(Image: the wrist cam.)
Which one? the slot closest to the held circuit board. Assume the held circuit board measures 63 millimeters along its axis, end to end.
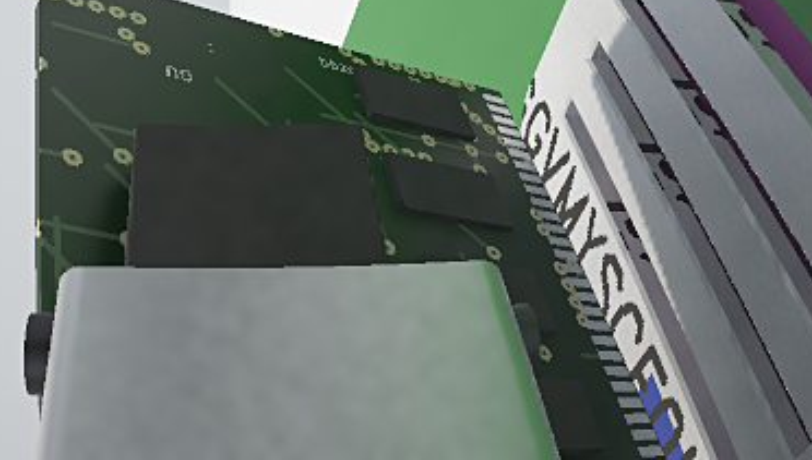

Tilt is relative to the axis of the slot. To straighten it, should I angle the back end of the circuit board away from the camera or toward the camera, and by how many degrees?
Away from the camera, 15 degrees
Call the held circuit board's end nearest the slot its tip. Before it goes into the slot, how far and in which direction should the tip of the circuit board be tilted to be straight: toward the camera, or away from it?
15° toward the camera
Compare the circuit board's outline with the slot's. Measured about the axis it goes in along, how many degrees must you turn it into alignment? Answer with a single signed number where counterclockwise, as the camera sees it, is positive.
+4 degrees
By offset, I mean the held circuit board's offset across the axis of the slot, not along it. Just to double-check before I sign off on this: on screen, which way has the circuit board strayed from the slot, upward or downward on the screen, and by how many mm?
Downward, 2 mm
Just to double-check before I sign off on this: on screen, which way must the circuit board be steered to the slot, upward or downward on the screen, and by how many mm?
Upward, 2 mm
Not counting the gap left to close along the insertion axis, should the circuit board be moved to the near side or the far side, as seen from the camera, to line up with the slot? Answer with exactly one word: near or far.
far
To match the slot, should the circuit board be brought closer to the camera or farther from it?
Farther
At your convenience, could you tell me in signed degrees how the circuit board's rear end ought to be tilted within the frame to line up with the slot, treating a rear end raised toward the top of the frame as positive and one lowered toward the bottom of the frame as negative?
-4°
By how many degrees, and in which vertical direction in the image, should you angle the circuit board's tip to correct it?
4° up
